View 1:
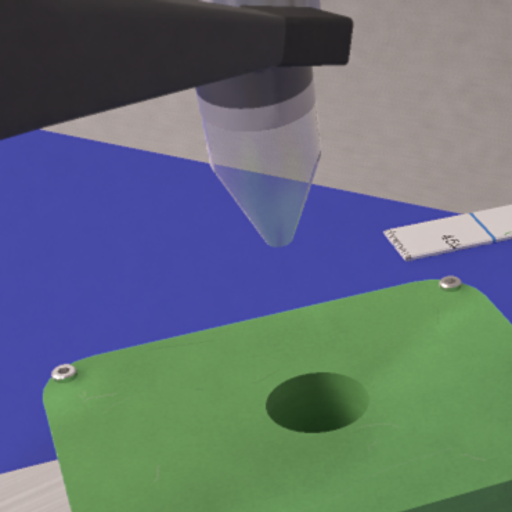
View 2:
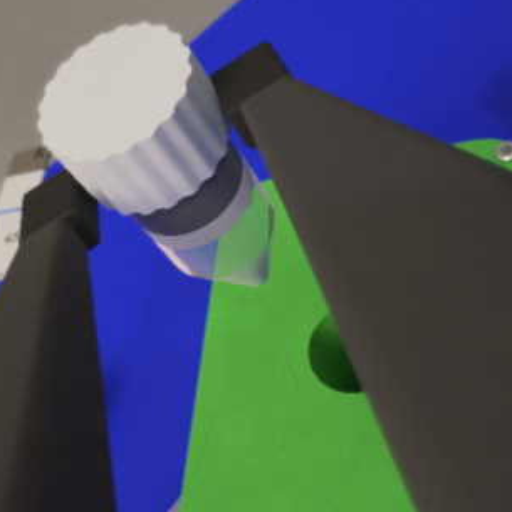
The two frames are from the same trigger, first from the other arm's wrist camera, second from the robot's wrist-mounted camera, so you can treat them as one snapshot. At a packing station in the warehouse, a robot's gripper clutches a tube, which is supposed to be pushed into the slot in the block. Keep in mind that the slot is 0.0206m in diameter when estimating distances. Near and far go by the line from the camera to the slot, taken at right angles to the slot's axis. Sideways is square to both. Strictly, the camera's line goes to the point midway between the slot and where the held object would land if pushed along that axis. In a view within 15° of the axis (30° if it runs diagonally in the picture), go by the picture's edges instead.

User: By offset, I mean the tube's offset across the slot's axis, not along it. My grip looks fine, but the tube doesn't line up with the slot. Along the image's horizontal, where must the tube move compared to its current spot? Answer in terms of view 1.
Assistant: To the right of it.

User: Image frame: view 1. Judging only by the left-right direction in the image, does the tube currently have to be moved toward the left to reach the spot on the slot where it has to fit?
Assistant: No

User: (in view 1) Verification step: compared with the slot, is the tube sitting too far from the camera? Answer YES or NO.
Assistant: YES

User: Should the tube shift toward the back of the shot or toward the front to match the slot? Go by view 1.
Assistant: Toward the front

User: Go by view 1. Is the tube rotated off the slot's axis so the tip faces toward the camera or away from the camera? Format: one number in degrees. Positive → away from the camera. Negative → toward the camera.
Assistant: 6

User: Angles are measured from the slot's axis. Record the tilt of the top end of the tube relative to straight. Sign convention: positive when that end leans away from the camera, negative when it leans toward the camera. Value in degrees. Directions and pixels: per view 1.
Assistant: -6°
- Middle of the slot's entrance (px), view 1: x=317, y=401
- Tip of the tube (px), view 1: x=279, y=239
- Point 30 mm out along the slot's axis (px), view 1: x=305, y=269
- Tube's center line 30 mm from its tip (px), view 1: x=255, y=90
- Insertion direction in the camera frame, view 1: [0.04, 0.81, 0.58]
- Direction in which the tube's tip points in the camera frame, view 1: [0.07, 0.75, 0.66]
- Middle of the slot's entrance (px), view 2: x=356, y=345
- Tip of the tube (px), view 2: x=257, y=274
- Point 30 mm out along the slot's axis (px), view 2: x=295, y=268
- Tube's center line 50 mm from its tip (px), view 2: x=131, y=115
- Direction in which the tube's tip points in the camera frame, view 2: [0.49, 0.57, 0.65]
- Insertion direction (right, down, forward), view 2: [0.55, 0.61, 0.57]
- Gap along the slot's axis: 3.4 cm
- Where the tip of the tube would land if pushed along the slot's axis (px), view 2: x=330, y=361
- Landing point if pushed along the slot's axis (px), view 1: x=294, y=391

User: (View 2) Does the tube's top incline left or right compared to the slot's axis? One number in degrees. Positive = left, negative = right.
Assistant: -1

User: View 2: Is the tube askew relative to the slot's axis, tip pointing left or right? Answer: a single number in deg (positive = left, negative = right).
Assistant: 1
